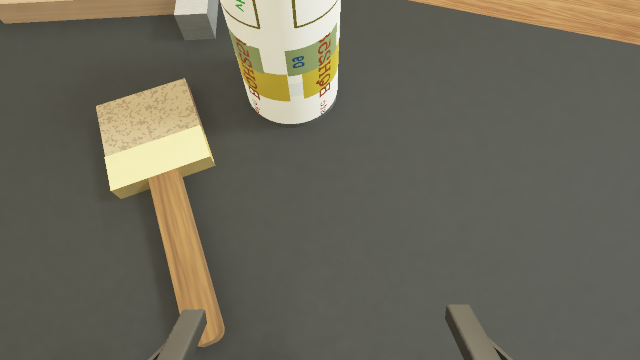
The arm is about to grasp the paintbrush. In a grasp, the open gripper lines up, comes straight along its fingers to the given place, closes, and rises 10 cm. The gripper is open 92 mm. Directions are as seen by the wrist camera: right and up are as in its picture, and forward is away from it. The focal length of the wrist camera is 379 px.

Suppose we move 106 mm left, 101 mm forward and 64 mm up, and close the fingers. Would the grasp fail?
No

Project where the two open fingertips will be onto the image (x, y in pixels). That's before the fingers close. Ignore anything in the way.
(90, 162) and (230, 159)

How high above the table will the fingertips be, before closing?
10 mm

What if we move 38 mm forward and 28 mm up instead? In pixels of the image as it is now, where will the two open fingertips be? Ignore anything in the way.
(230, 231) and (419, 227)

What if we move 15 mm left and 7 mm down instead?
(168, 334) and (407, 330)

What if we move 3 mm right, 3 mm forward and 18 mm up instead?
(216, 269) and (450, 264)

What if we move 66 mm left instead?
(36, 316) and (274, 311)

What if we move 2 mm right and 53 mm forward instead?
(240, 279) and (415, 276)

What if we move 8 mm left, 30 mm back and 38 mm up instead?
(151, 228) and (451, 222)

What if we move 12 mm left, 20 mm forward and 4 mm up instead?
(191, 291) and (402, 287)

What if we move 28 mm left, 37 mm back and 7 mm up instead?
(69, 337) and (388, 332)
